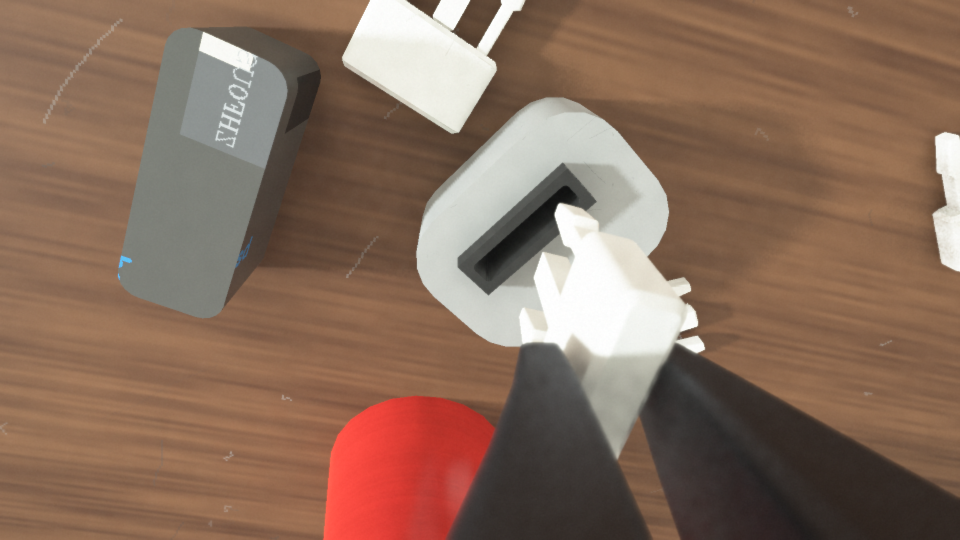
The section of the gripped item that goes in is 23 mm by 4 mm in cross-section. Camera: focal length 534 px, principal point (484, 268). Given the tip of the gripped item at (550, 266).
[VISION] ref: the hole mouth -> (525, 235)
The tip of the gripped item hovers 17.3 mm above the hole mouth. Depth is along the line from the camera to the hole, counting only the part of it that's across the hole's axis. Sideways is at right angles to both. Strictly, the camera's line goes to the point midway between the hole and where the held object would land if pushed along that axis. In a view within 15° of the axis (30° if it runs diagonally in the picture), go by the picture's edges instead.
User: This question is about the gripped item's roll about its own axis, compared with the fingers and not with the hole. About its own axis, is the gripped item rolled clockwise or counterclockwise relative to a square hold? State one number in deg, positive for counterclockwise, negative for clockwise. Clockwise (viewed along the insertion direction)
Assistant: -13

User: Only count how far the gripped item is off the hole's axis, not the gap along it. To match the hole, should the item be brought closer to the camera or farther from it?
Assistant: Farther

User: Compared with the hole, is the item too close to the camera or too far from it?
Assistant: Too close

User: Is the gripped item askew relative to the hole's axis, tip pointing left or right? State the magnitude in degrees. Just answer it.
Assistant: 0°

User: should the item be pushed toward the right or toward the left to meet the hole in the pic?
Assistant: toward the left

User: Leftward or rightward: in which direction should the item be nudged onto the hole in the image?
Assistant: Leftward

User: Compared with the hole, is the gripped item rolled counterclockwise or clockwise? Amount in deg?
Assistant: counterclockwise, 31°
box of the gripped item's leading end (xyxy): [518, 202, 584, 323]
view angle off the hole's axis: 22°
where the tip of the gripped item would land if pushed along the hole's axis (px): (535, 228)
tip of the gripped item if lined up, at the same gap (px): (538, 274)
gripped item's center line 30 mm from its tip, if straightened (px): (594, 382)
